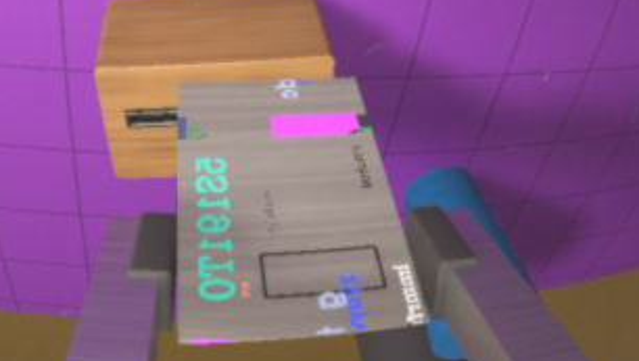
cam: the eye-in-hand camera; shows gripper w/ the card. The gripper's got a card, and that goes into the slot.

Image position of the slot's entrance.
[220, 117]
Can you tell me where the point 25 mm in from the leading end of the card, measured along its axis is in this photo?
[276, 139]
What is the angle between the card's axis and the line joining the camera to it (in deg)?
41
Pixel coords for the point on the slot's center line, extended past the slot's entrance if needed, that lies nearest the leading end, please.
[220, 117]
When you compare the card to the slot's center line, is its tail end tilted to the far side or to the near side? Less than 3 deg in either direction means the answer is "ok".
ok
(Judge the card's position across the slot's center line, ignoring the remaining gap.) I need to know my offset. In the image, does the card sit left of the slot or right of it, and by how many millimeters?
Right of it, 15.6 mm
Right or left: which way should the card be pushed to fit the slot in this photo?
It should be pushed to the left.
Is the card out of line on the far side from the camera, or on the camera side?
On the camera side, 13.0 mm.
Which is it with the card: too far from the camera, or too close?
Too close to the camera, 13.0 mm.
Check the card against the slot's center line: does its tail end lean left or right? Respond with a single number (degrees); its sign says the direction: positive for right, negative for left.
0
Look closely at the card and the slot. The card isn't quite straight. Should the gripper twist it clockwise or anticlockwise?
anticlockwise
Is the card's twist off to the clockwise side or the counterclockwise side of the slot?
clockwise
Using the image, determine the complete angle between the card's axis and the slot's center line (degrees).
0
